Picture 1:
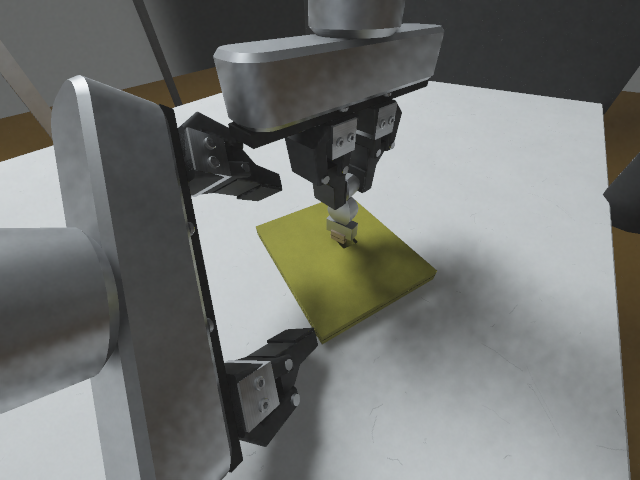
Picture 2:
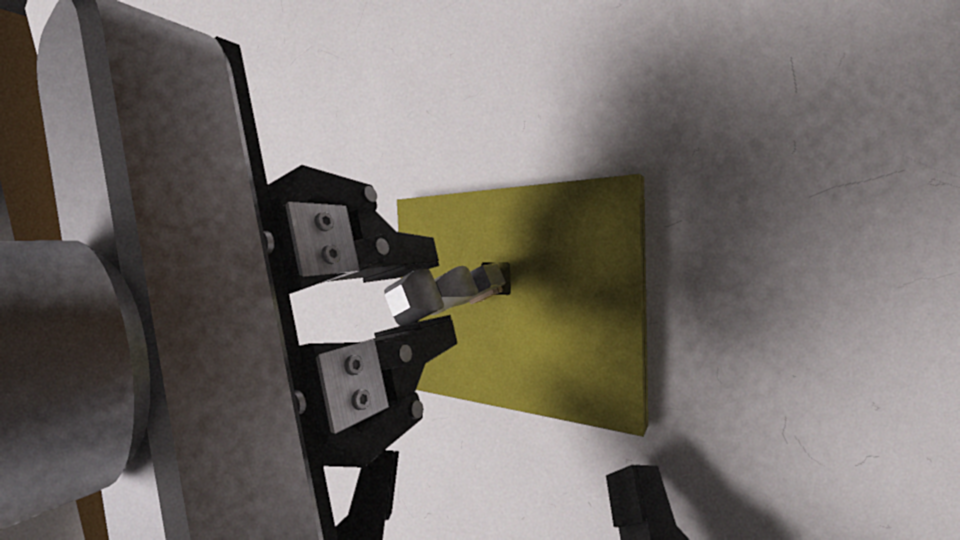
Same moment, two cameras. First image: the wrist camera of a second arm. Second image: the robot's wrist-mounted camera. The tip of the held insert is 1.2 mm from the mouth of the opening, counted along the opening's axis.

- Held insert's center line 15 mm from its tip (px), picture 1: (342, 222)
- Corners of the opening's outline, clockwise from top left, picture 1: (333, 237), (348, 231), (358, 242), (343, 248)
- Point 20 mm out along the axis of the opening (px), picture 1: (347, 220)
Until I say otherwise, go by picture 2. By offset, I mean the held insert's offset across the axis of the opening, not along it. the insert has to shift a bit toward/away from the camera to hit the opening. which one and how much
toward, 4 mm
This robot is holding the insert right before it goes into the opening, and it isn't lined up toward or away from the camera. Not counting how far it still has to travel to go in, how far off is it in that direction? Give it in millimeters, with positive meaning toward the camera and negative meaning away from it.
-4 mm
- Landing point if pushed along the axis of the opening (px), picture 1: (341, 237)
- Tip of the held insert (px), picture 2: (486, 283)
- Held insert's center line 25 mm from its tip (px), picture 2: (452, 289)
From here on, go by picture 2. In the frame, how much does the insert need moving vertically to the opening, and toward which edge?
1 mm, toward the top edge
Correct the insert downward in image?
No
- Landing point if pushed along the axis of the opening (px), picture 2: (487, 282)
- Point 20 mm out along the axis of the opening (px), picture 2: (470, 284)
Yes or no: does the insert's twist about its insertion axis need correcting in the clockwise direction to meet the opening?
Yes
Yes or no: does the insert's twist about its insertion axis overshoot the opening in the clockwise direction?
No
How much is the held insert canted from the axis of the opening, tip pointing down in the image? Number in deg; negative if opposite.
1
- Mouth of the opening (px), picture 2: (495, 278)
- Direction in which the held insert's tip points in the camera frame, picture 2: [0.52, -0.06, 0.85]
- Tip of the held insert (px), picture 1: (341, 236)
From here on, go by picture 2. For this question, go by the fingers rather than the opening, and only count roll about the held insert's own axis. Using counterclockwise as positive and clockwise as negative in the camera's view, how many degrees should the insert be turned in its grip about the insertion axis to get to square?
-11°
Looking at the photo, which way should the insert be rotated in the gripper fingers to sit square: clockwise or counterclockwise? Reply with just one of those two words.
clockwise
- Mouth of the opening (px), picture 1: (345, 240)
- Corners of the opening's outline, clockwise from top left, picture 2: (480, 261), (509, 261), (511, 295), (482, 294)
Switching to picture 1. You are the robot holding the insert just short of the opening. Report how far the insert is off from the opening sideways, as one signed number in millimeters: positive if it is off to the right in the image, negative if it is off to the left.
-4 mm
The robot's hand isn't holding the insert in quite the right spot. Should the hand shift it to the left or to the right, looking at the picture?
It should shift it to the right.
